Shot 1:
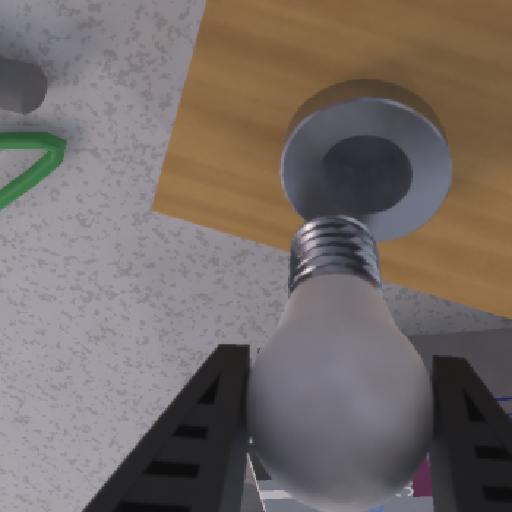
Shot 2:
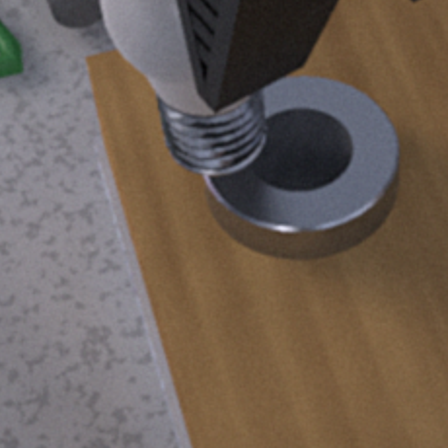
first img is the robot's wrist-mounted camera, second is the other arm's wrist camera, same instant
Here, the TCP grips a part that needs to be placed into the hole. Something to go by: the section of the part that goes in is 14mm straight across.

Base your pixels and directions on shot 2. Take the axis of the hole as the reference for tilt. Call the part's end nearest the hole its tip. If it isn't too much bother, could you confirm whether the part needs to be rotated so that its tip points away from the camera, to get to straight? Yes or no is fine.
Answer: No
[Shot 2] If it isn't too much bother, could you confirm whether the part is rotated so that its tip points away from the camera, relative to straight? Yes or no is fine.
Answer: Yes
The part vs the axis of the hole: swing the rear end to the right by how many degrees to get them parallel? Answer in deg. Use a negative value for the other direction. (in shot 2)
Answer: 1
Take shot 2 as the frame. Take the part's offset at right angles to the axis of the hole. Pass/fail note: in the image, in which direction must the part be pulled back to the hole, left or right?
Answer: Right
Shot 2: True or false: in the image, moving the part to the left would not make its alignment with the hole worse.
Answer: False
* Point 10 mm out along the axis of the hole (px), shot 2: (296, 101)
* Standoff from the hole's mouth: 5.2 mm
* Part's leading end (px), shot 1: (333, 246)
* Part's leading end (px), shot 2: (216, 136)
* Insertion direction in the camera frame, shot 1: [0.09, -0.41, 0.91]
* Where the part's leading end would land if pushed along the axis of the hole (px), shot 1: (334, 226)
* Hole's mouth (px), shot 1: (365, 175)
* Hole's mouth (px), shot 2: (299, 149)
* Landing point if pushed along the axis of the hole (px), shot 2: (219, 160)
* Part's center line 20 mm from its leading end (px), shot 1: (337, 346)
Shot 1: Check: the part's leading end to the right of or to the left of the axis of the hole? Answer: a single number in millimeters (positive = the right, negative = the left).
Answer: -5.0
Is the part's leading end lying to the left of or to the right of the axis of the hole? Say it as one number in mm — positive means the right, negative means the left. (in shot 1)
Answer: -5.0
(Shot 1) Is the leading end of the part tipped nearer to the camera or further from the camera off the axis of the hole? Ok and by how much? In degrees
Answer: Nearer, 2 degrees
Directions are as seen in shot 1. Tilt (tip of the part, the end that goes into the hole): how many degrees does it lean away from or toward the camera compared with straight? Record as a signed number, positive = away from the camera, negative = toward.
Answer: -2°
